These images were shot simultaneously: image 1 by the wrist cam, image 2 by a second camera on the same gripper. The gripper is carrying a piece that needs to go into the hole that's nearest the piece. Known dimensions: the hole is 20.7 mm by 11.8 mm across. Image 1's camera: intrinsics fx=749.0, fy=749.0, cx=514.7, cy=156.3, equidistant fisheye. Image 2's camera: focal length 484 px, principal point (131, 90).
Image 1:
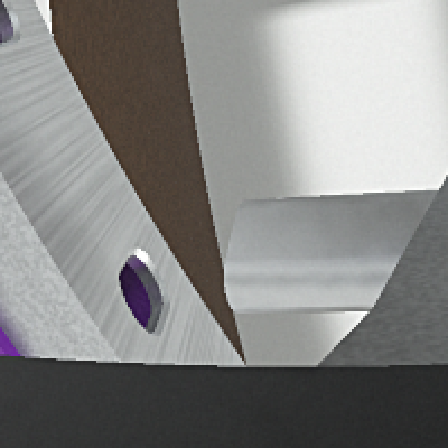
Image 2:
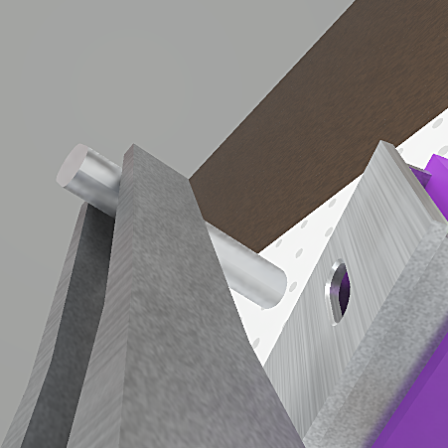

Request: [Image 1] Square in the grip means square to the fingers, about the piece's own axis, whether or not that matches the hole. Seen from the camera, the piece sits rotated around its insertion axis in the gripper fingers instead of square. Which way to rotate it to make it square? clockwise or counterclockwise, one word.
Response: clockwise

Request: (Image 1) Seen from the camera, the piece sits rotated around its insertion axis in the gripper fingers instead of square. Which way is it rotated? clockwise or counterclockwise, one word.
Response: counterclockwise

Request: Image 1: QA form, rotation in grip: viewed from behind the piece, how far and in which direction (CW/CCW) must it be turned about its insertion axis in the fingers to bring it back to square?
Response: 29° CW

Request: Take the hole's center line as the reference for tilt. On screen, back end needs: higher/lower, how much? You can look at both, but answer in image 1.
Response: Higher, 24°

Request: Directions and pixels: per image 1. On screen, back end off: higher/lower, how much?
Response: Lower, 24°

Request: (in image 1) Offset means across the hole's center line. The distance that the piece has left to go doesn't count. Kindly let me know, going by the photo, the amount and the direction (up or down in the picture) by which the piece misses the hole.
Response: Down, 3 mm

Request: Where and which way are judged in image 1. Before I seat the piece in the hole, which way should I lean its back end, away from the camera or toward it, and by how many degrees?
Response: Away from the camera, by 12 degrees.

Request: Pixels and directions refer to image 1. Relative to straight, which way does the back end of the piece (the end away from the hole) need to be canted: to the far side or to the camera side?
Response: Far side

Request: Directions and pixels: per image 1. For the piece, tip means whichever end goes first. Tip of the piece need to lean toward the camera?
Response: Yes

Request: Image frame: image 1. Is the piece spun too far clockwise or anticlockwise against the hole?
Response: anticlockwise

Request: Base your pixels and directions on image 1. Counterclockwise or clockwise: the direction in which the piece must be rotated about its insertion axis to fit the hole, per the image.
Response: clockwise

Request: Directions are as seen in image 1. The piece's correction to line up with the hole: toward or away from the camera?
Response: Away
